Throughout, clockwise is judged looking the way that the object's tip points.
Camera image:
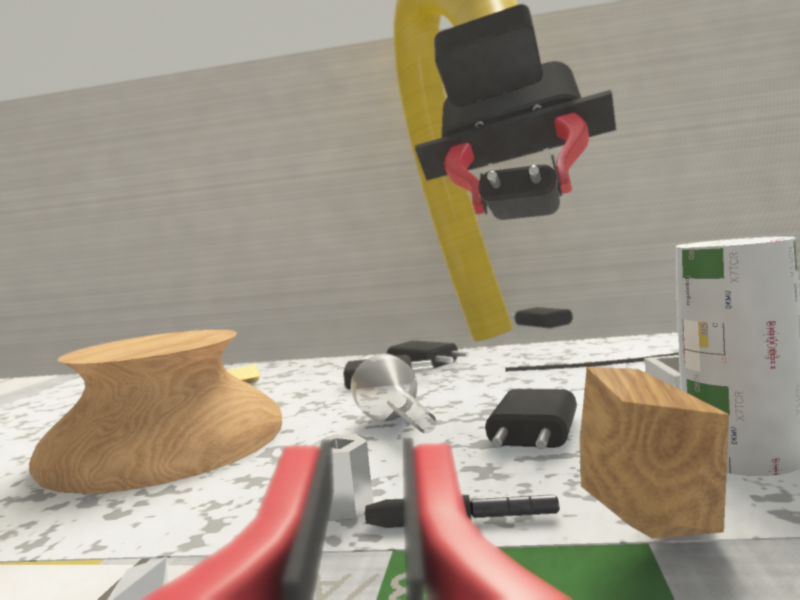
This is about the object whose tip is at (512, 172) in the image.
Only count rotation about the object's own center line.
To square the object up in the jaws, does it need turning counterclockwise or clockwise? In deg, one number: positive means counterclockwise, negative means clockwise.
-7.7

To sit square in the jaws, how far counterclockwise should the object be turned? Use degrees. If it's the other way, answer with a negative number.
-7.7
